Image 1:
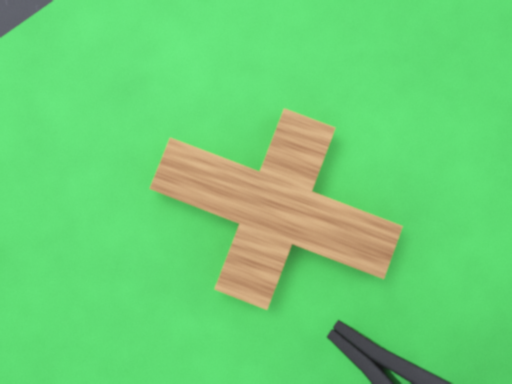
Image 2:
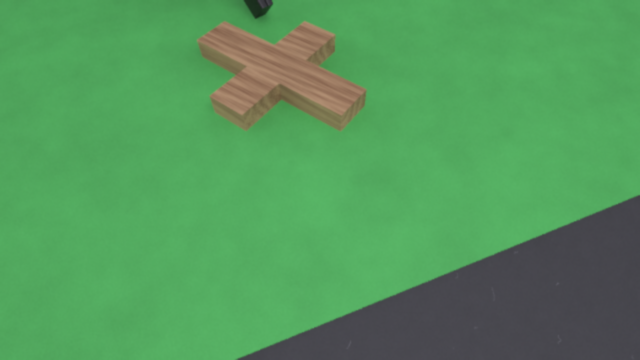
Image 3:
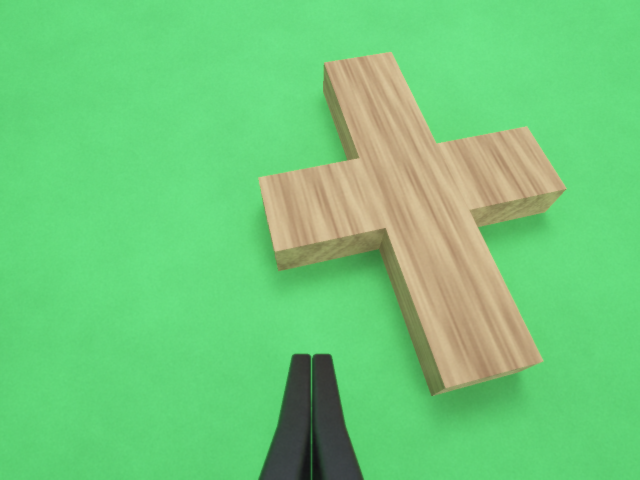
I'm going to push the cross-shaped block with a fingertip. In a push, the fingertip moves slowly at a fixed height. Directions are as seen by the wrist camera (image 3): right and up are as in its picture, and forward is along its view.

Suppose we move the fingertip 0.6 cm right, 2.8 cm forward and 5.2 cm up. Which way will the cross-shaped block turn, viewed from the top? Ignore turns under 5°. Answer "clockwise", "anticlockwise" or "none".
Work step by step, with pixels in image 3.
The push goes from (311, 388) to (329, 211).
In image 3, it goes mostly up.
The center of mass is at (408, 195).
The push's line passes left of the center of mass.
Pushing up, left of the center of mass, turns it clockwise.
Answer: clockwise
